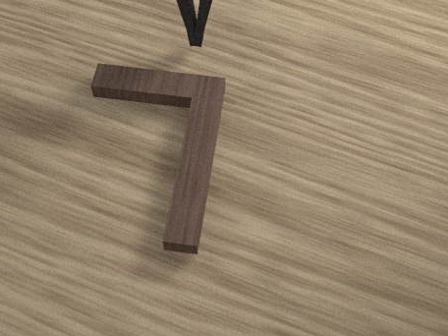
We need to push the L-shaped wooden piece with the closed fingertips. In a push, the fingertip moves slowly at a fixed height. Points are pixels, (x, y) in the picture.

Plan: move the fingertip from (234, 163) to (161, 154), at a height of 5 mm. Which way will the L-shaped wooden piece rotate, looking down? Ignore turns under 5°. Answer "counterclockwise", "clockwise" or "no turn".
clockwise
